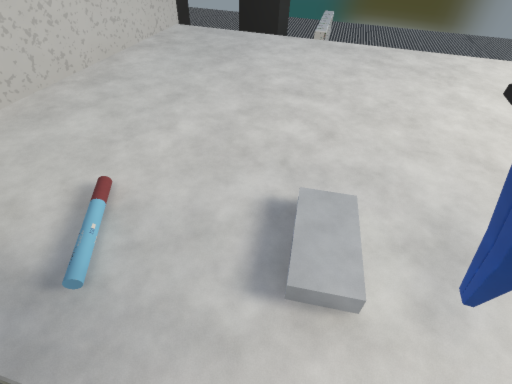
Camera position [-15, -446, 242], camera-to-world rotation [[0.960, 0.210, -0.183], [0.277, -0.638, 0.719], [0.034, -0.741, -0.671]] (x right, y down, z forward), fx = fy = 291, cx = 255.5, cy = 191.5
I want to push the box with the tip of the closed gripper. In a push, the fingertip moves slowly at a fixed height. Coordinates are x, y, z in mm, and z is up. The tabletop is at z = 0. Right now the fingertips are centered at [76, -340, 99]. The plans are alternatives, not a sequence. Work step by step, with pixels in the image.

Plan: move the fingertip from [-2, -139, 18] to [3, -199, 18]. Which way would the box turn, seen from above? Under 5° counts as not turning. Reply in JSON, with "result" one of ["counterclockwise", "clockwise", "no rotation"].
Center of mass: [325, 241]
Path: [326, 169] to [326, 202]
Looking along the push, its line passes 1 mm right of the center of mass.
That leaves almost no lever to turn it.
Answer: {"result": "no rotation"}

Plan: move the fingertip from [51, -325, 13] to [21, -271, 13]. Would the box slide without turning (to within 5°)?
Center of mass: [325, 241]
Path: [368, 327] to [336, 261]
The line of the push goes through the center of mass.
That leaves almost no lever to turn it.
Answer: Yes

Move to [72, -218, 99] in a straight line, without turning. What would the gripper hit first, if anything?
Path of the gripper's tip: [465, 298] to [425, 165]
Height above the table: 99 mm to 99 mm
Nothing is in the way.
Answer: Nothing

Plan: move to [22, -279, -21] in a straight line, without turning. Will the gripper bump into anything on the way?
Path of the gripper's tip: [465, 298] to [329, 287]
Height above the table: 99 mm to -21 mm
After 92 mm, a finger hits the box at [358, 289].
Answer: Yes.

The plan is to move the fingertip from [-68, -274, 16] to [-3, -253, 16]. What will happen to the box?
Center of mass: [325, 241]
Path: [244, 239] to [313, 239]
Looking along the push, its line passes 1 mm right of the center of mass.
That leaves almost no lever to turn it.
Answer: It slides along with almost no turn.

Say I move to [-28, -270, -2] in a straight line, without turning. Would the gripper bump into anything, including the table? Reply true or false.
Path of the gripper's tip: [465, 298] to [283, 257]
Height above the table: 99 mm to -2 mm
After 122 mm, a finger hits the box at [307, 262].
Answer: true

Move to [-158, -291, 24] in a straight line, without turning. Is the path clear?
Path of the gripper's tip: [465, 298] to [150, 224]
Height above the table: 99 mm to 24 mm
Nothing is in the way.
Answer: Yes.

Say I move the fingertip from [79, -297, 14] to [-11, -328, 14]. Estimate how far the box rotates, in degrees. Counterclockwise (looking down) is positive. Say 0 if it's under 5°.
Center of mass: [325, 241]
Path: [403, 304] to [290, 307]
Looking along the push, its line passes 69 mm left of the center of mass.
Pushing on the left turns it clockwise.
Answer: -34
